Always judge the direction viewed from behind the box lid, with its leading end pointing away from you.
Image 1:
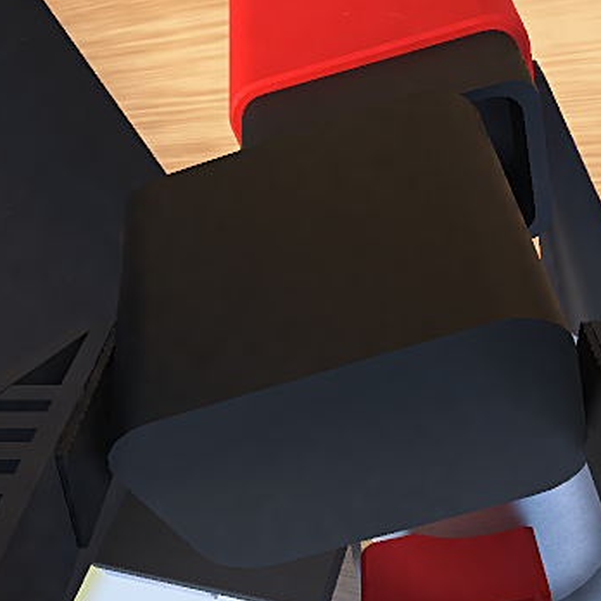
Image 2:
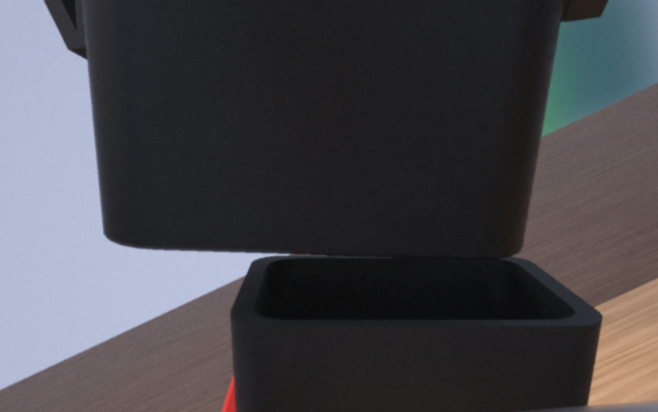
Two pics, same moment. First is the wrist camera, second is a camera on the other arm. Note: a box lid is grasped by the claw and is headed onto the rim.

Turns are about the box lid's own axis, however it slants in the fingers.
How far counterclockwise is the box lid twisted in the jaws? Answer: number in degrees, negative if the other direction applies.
+16
